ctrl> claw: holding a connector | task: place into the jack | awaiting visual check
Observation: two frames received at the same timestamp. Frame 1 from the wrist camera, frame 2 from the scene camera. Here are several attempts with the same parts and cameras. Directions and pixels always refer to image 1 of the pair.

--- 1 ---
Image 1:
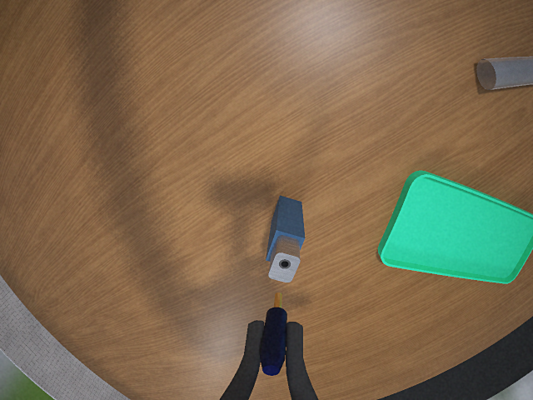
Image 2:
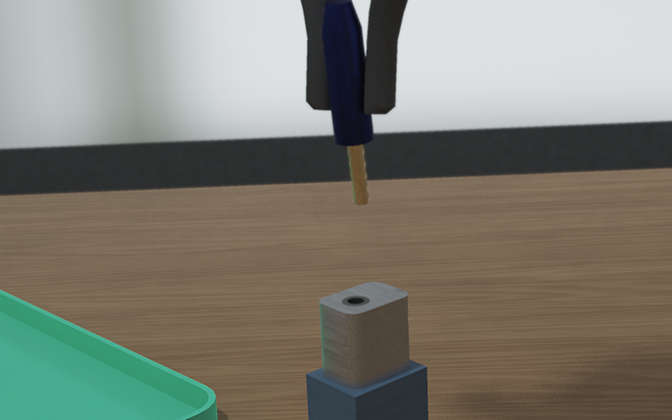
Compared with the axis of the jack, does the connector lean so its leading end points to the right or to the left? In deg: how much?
Right, 1°
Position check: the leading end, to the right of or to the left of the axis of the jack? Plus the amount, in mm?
Left, 2.6 mm
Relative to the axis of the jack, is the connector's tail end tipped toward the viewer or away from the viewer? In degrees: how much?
Toward, 8°
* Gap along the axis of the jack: 27.3 mm

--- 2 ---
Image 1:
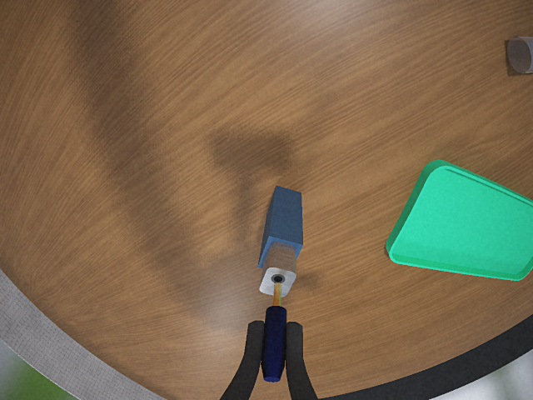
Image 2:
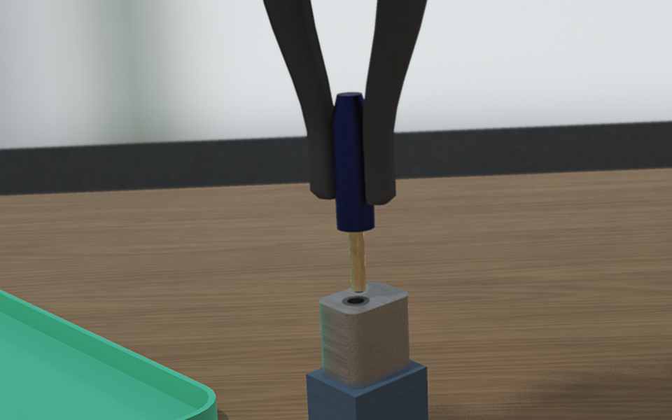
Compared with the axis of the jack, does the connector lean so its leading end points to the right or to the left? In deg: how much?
Left, 1°
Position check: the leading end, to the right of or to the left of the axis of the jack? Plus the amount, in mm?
Right, 0.2 mm
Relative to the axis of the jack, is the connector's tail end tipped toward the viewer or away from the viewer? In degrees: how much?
Away, 1°
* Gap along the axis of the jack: 2.1 mm

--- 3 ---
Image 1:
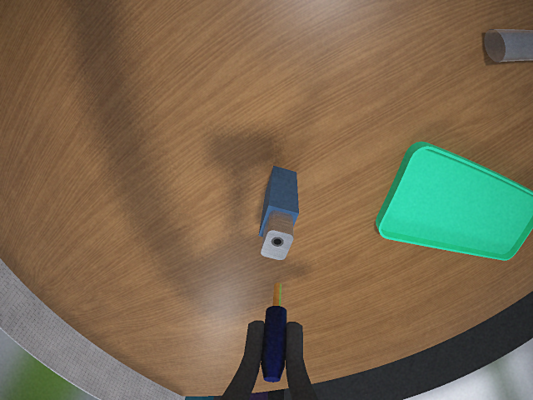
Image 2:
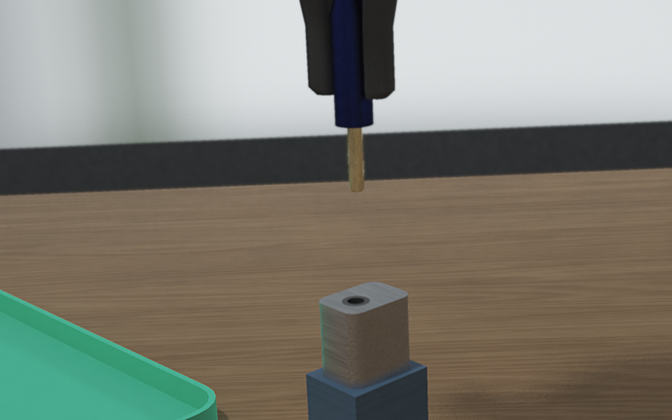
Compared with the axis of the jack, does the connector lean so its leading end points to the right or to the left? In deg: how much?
0°
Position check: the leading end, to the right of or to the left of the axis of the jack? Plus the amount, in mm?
Right, 1.7 mm
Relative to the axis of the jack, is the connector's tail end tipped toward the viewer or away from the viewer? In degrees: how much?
0°
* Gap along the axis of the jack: 29.2 mm
